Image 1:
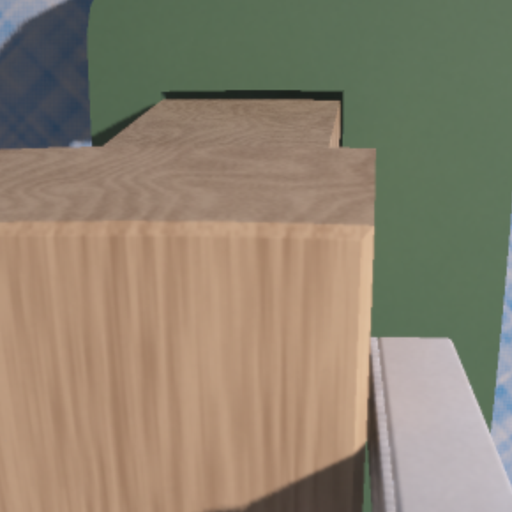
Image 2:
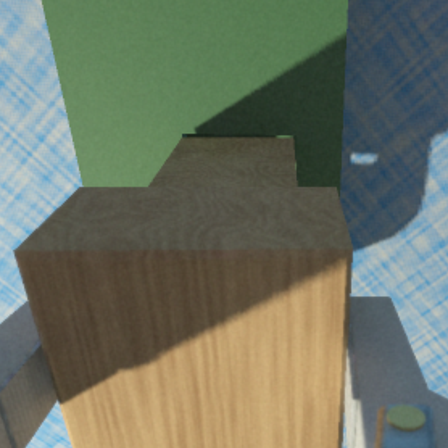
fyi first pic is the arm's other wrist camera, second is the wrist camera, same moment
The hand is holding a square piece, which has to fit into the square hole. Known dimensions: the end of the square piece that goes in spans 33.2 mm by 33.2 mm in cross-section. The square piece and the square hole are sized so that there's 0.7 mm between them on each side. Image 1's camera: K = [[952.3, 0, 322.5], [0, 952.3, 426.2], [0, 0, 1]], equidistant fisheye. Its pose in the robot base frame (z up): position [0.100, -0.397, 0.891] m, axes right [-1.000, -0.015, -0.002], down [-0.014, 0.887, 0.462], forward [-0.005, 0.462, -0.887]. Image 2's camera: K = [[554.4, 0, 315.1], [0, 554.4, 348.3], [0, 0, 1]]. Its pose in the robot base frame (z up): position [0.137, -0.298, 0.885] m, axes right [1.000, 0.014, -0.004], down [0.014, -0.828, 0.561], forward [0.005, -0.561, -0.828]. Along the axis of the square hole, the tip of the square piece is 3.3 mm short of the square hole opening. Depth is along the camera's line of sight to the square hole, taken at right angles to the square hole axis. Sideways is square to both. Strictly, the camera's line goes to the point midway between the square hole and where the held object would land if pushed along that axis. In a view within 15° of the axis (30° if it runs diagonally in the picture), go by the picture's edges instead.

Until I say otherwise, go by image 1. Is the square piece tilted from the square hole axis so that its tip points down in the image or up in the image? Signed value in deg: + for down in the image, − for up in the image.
-1
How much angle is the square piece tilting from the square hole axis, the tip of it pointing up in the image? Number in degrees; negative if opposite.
1
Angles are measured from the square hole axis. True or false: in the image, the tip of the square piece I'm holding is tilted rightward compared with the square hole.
True
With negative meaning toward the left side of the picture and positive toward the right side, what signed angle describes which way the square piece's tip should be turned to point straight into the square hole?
-3°
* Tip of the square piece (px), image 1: (251, 184)
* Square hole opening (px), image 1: (252, 178)
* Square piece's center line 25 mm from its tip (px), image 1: (231, 222)
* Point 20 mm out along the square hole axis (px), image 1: (243, 203)
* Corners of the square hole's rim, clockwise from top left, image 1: (160, 91), (343, 91), (340, 264), (167, 263)
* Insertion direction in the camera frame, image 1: [0.00, -0.46, 0.89]
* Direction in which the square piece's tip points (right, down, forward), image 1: [0.06, -0.48, 0.87]
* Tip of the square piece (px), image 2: (241, 192)
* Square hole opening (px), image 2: (242, 190)
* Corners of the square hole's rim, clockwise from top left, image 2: (181, 133), (296, 135), (296, 242), (194, 240)
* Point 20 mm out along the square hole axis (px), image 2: (234, 213)
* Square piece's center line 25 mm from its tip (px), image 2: (235, 220)
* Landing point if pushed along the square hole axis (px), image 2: (242, 189)
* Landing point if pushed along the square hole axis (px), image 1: (252, 181)
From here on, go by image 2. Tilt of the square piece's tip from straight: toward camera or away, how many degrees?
Away, 2°
